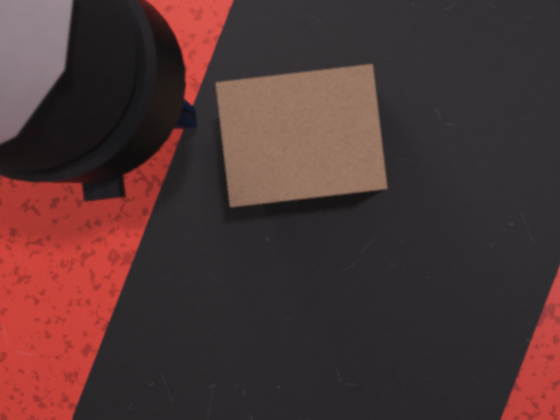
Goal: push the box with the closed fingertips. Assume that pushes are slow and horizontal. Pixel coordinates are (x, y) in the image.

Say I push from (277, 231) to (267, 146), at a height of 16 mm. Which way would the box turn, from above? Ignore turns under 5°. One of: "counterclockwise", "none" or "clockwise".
clockwise
